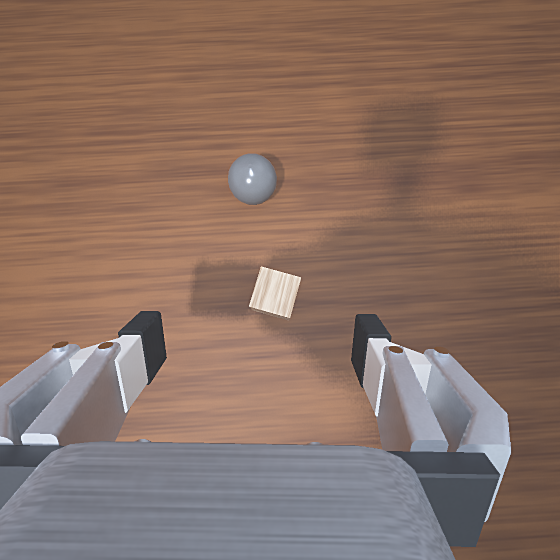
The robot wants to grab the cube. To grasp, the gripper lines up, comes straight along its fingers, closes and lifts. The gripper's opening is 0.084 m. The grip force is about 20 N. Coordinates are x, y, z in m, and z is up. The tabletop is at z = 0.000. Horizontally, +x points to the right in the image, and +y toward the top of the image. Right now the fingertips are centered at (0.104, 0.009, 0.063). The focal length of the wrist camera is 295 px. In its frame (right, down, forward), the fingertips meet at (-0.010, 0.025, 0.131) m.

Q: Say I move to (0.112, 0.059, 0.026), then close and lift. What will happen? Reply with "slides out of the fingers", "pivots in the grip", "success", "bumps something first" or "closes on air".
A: slides out of the fingers
